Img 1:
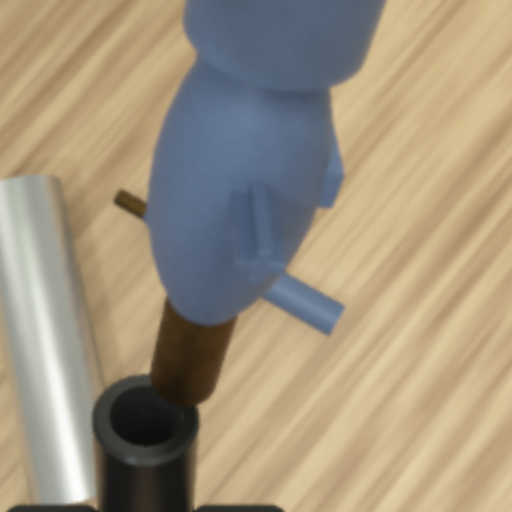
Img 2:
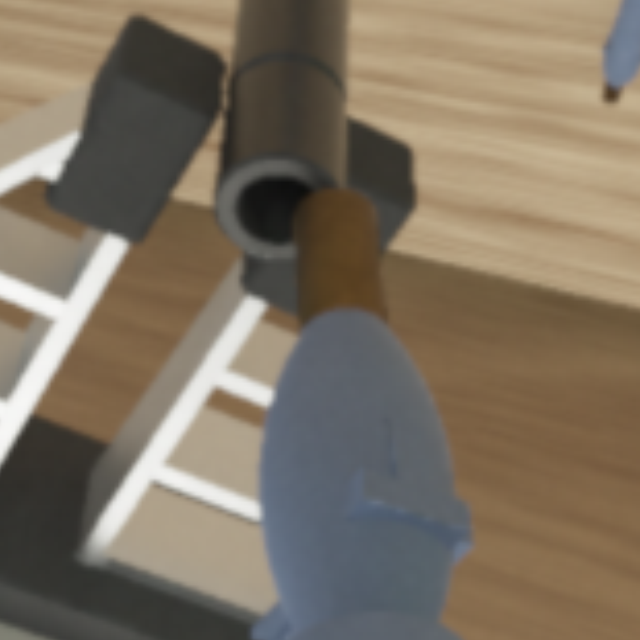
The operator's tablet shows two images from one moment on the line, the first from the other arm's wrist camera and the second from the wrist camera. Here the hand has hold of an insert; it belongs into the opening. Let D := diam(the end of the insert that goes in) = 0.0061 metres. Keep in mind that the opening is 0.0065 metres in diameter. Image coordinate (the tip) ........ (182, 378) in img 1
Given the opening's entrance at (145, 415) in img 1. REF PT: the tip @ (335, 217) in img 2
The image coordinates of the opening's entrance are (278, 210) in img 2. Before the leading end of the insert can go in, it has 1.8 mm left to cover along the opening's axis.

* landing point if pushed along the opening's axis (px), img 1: (182, 390)
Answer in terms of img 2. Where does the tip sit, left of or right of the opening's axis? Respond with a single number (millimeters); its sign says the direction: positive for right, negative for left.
4.1
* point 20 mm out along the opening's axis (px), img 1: (145, 253)
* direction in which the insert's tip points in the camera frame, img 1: [-0.12, 0.71, 0.69]
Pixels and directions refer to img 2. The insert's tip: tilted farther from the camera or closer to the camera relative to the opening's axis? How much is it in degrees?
closer, 7°
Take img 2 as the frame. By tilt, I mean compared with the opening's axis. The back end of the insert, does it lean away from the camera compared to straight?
Yes
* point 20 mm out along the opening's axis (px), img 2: (264, 394)
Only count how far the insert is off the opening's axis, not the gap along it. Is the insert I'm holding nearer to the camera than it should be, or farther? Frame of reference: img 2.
It's nearer than it should be.
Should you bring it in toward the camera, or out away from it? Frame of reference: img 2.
Out away from it
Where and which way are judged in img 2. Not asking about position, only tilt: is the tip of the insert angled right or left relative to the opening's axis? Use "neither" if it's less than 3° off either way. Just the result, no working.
left
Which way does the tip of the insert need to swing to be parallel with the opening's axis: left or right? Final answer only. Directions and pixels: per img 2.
right
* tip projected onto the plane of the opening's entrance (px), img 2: (335, 203)
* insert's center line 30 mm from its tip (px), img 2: (362, 559)
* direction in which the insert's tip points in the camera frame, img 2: [-0.07, -0.72, 0.69]
